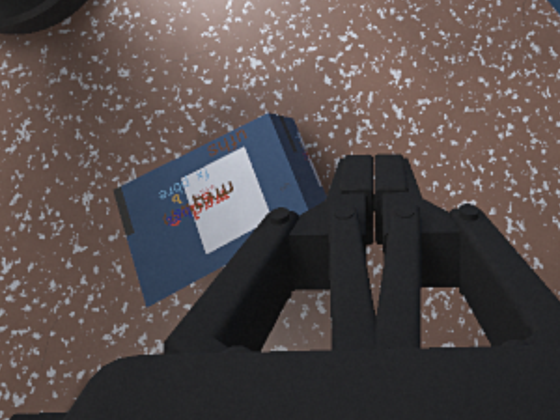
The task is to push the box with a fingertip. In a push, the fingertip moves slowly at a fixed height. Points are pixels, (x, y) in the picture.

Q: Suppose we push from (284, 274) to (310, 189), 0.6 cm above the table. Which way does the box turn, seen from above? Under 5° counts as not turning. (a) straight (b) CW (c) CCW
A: c
